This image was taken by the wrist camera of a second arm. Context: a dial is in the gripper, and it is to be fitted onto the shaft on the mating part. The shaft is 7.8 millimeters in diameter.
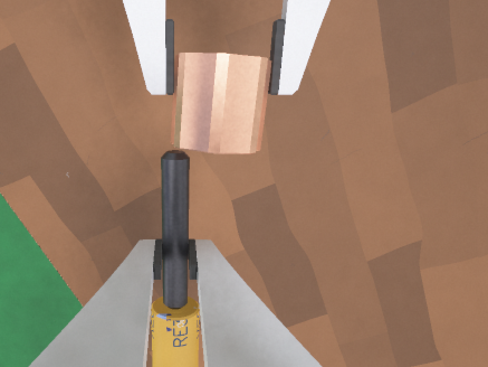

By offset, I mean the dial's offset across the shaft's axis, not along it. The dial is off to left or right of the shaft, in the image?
Right

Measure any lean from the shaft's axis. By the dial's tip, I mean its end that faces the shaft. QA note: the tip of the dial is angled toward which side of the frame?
Left

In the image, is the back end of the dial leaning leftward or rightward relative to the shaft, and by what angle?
Rightward, 3.4°

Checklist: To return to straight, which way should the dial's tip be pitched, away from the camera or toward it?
The tip should be pitched 2.9° away from the camera.
